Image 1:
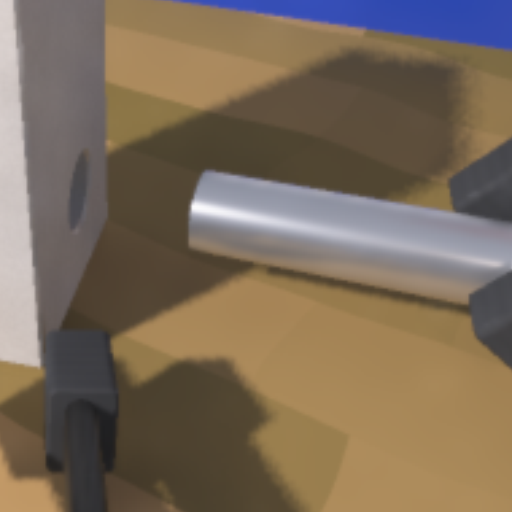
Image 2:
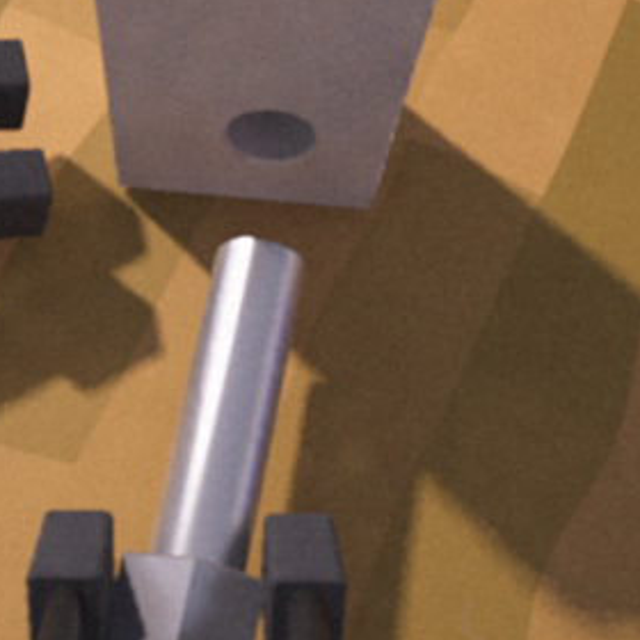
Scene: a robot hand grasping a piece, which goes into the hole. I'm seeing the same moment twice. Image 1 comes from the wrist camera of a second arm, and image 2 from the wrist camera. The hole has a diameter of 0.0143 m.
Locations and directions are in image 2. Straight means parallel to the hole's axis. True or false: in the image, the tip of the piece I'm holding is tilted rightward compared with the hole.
True
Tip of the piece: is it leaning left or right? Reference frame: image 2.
Right.
